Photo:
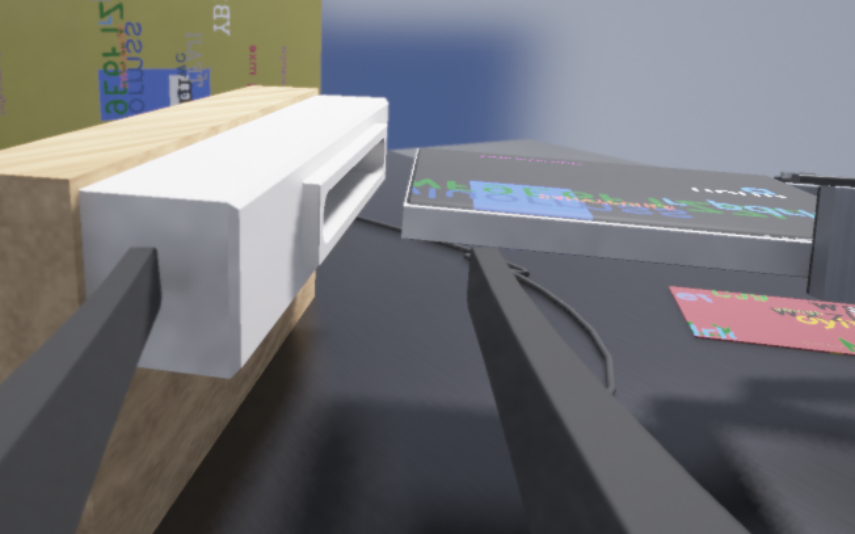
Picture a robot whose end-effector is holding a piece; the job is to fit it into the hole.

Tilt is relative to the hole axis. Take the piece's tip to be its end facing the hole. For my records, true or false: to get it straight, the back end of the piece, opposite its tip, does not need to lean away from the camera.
True
